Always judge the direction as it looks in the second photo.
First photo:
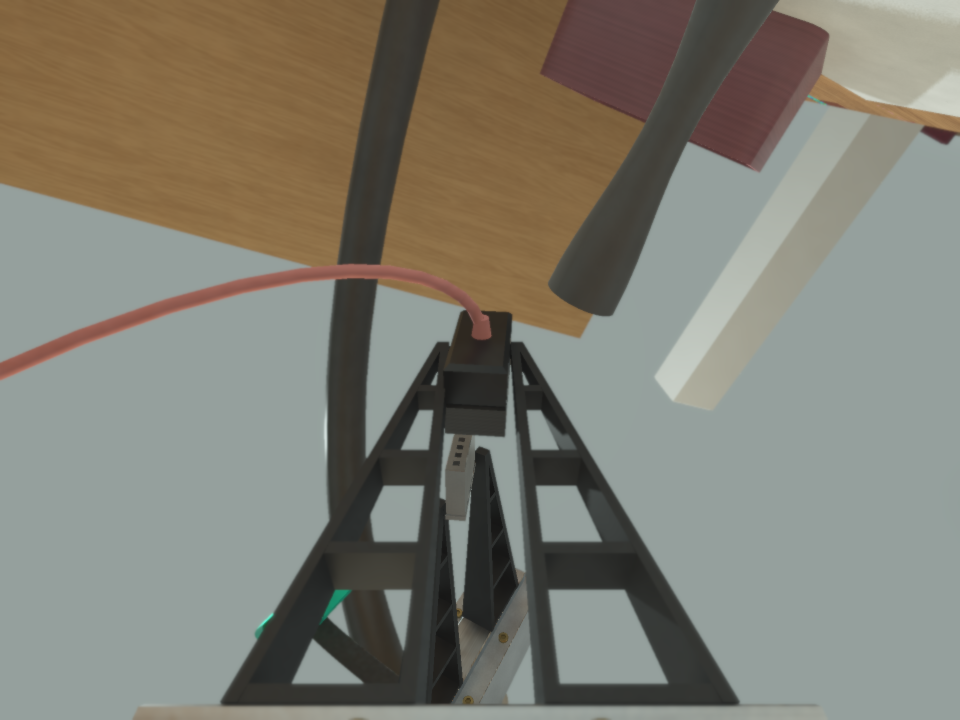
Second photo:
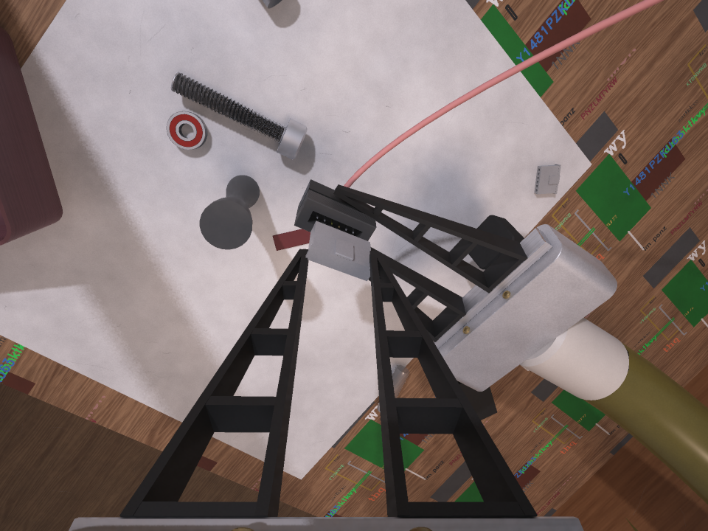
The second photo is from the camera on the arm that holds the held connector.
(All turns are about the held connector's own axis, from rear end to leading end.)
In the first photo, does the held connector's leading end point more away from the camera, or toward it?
Toward
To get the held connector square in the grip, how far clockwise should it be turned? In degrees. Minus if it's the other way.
-23
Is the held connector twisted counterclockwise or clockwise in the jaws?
Clockwise
